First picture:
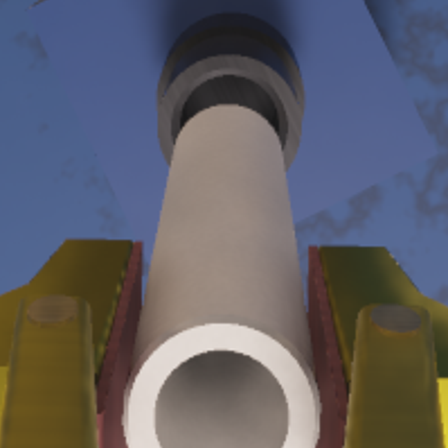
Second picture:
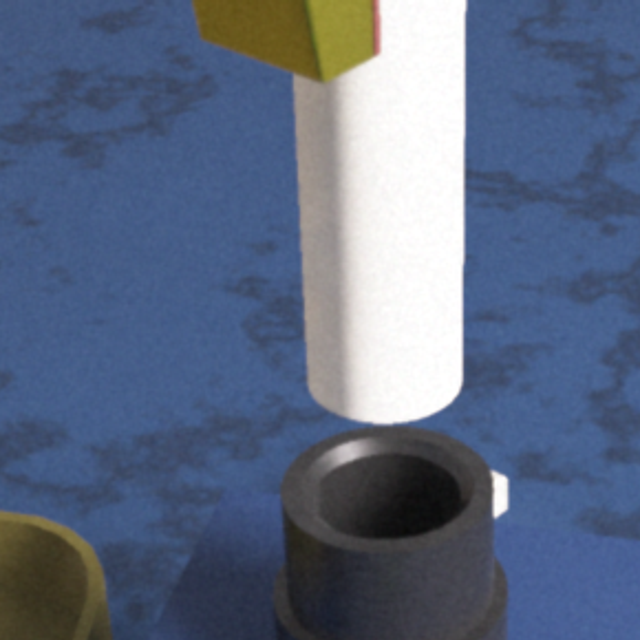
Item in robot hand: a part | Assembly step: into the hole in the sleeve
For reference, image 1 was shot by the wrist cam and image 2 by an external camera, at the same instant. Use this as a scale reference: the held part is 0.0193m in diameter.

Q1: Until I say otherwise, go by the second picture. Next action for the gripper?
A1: It's lined up and straight, so guide it straight in.

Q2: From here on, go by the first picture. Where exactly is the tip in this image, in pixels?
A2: (227, 159)

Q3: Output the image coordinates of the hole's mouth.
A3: (229, 127)

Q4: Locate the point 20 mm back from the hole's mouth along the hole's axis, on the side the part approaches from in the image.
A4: (227, 166)

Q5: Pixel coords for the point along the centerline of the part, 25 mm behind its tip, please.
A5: (226, 225)

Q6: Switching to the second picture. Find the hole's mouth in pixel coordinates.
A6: (387, 486)

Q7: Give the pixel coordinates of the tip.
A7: (384, 379)

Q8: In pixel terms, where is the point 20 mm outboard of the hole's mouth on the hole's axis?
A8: (383, 357)

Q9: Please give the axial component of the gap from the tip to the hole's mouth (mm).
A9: 16.8

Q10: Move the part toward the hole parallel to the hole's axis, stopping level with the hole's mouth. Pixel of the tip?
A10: (387, 486)

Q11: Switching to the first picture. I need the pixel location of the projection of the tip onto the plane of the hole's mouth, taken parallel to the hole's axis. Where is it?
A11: (229, 127)
